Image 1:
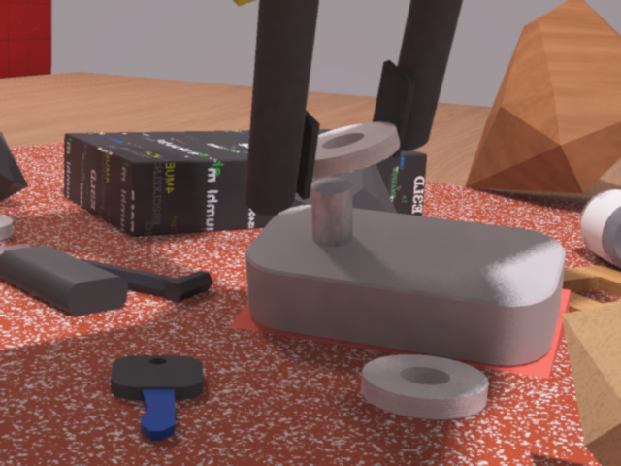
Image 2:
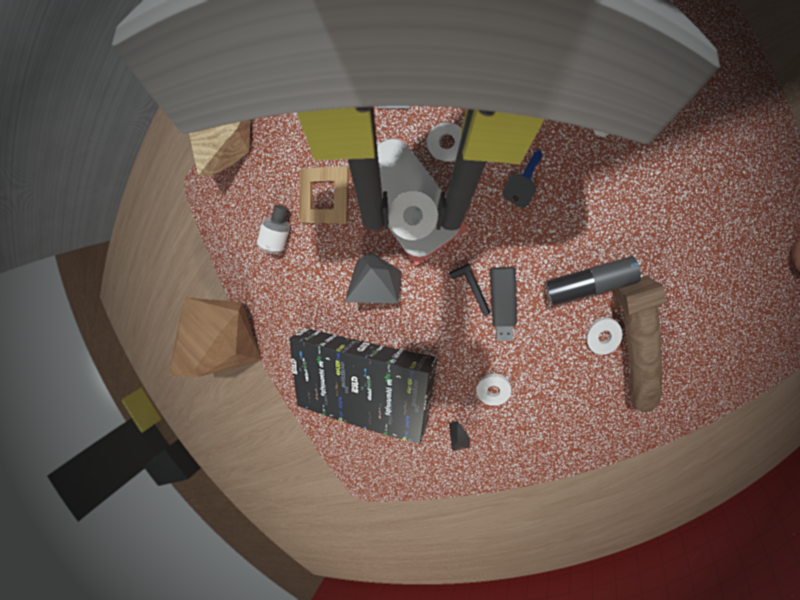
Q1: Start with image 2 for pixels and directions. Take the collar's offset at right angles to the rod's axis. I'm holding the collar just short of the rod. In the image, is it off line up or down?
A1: up
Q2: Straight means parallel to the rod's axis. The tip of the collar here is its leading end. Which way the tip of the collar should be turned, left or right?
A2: It should be turned to the right.
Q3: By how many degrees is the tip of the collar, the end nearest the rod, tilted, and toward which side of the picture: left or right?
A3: 7° to the left
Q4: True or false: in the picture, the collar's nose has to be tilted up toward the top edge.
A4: False
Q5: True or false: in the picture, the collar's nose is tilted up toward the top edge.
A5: True
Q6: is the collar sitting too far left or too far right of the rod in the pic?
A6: too far left
